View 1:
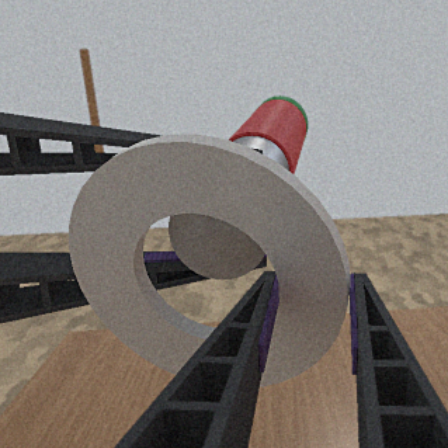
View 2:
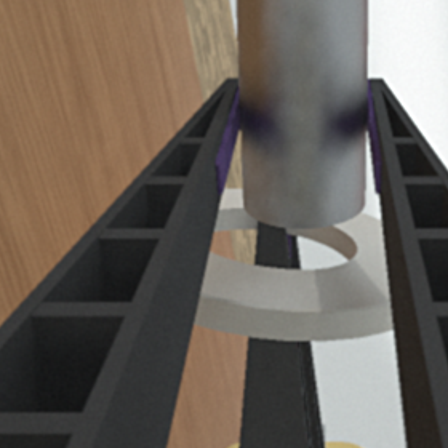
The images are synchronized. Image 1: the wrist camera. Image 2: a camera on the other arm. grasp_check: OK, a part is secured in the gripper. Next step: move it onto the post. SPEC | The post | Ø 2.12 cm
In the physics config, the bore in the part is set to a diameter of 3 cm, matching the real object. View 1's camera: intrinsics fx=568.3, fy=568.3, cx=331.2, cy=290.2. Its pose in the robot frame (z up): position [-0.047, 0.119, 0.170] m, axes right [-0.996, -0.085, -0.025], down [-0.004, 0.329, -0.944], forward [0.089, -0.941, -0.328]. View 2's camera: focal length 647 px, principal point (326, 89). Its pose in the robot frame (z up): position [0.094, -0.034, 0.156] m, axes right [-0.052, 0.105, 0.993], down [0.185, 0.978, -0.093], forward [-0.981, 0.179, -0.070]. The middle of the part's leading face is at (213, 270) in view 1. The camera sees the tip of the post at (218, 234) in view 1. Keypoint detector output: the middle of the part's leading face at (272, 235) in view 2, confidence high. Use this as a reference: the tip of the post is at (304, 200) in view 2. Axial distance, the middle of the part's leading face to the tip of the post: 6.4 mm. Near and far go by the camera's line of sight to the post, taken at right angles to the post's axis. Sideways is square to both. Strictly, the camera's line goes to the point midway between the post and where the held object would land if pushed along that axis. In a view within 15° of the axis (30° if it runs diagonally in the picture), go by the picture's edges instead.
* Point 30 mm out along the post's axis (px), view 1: (183, 296)
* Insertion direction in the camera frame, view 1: [0.01, -0.43, 0.90]
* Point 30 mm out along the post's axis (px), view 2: (306, 350)
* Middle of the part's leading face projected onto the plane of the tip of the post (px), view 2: (272, 201)
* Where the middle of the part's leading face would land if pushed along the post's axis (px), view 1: (219, 258)

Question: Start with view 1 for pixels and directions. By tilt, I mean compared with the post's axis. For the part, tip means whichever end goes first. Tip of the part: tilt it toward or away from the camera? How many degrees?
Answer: Away, 12°

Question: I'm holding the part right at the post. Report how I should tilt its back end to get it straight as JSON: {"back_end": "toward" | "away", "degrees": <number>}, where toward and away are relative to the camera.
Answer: {"back_end": "toward", "degrees": 12}

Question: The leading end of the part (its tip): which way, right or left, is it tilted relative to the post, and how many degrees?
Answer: Right, 3°

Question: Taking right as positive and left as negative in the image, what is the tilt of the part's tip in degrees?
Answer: 3°

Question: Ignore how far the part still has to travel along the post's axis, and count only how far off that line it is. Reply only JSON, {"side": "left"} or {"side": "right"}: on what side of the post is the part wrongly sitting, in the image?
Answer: {"side": "right"}

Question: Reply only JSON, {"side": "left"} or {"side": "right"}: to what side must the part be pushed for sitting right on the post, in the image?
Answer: {"side": "left"}

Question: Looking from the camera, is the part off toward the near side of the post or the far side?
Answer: Far side

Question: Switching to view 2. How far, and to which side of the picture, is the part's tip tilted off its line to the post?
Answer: 9° to the right

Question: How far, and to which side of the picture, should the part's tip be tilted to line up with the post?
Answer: 9° to the left
